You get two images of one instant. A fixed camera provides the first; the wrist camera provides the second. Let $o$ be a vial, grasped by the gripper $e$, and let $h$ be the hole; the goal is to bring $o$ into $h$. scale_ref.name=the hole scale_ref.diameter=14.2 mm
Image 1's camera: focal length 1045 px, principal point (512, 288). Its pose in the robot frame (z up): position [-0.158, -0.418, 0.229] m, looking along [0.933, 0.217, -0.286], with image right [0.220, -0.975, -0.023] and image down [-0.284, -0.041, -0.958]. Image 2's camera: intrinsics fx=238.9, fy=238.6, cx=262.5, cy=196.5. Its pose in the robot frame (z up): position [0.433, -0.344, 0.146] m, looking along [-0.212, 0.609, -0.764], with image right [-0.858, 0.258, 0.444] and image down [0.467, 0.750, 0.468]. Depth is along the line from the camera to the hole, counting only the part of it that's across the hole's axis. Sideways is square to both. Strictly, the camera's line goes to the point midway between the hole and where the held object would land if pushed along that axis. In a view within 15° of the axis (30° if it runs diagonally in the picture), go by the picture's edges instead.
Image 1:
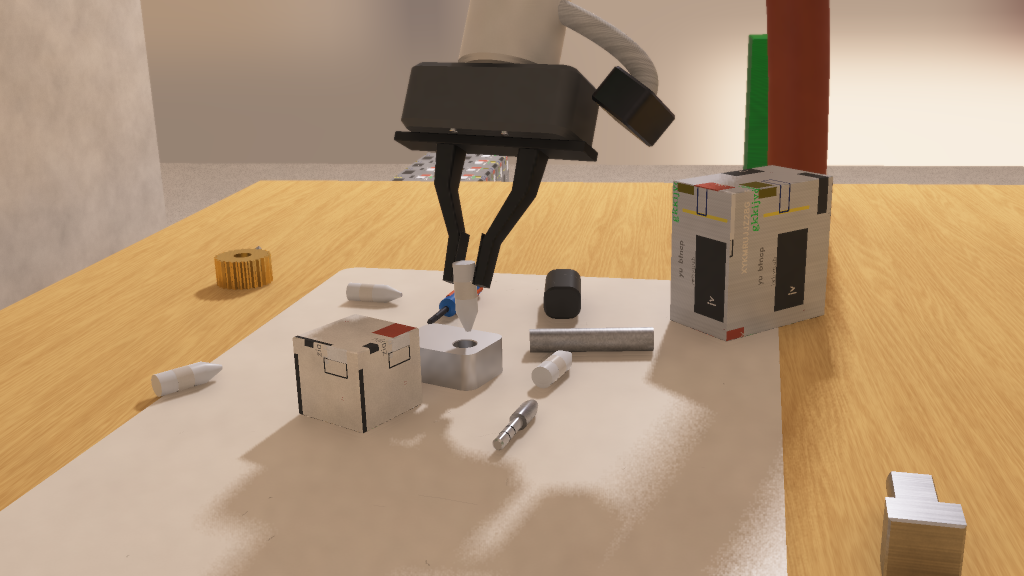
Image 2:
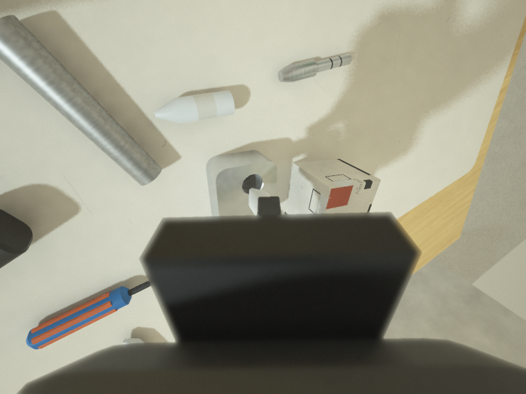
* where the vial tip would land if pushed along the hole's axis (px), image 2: (247, 185)
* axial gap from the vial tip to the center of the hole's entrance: 7 mm
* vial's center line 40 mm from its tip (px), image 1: (463, 264)
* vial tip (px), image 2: (251, 190)
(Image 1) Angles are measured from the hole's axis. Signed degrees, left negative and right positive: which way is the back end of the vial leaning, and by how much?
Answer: -2°
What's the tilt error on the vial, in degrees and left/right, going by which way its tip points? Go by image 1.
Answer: 2° right
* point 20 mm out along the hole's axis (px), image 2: (267, 199)
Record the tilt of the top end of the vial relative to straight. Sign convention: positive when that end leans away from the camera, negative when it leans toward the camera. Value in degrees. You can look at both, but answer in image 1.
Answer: 4°
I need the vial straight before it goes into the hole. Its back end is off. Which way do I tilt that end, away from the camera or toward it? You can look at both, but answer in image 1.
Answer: Toward the camera.
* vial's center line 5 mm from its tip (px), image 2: (254, 194)
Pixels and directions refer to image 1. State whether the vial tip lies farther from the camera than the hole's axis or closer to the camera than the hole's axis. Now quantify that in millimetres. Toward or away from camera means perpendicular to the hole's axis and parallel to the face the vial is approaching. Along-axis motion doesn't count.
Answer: farther, 3 mm
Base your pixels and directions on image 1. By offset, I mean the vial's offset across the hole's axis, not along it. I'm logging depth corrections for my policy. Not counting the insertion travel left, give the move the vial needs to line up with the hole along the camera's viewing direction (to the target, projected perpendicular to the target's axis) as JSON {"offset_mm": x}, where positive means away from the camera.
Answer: {"offset_mm": -3}
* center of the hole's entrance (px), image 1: (464, 343)
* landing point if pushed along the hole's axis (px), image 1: (468, 341)
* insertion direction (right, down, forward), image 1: [0.02, 0.96, 0.29]
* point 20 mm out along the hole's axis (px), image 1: (463, 311)
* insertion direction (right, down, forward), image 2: [-0.44, -0.47, 0.76]
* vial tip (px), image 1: (468, 331)
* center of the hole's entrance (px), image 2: (252, 184)
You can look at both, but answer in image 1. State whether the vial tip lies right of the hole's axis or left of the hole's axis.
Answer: right
